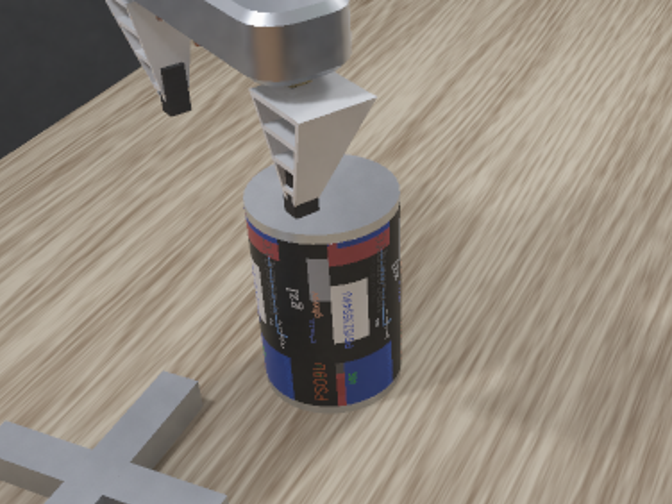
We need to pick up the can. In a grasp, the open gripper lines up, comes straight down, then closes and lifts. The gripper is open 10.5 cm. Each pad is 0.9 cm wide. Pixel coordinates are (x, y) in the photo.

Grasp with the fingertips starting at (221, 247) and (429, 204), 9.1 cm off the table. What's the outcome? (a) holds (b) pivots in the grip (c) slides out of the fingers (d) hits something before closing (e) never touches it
a
